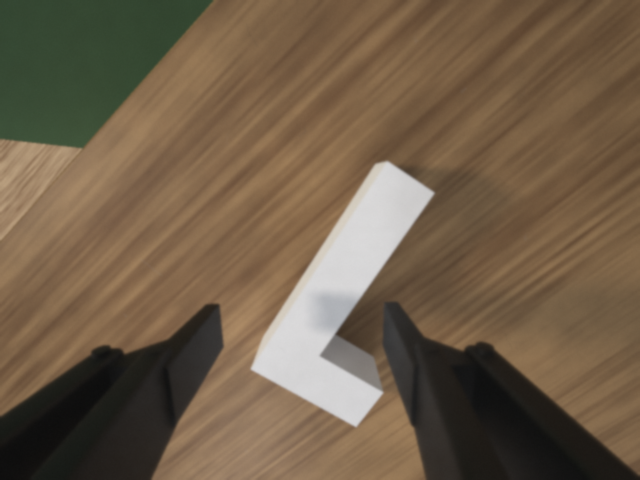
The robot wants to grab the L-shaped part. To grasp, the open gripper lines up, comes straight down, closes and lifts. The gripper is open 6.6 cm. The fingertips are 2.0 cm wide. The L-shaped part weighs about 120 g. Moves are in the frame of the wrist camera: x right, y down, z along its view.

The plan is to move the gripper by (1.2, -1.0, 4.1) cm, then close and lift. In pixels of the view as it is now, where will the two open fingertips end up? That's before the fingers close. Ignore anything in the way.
(268, 286) and (388, 284)

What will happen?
It's held firmly, and lifts cleanly.

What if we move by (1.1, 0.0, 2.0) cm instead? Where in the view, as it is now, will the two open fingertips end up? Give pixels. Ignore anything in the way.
(257, 314) and (396, 312)

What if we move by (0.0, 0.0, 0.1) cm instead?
(222, 325) and (382, 323)

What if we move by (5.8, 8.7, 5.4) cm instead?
(349, 444) and (461, 444)

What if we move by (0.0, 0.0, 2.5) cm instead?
(238, 310) and (372, 309)

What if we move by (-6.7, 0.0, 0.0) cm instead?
(58, 326) and (218, 324)

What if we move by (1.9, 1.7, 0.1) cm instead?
(269, 366) and (429, 365)

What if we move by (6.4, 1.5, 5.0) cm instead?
(360, 326) and (475, 325)

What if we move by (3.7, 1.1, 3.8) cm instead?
(314, 325) and (437, 324)
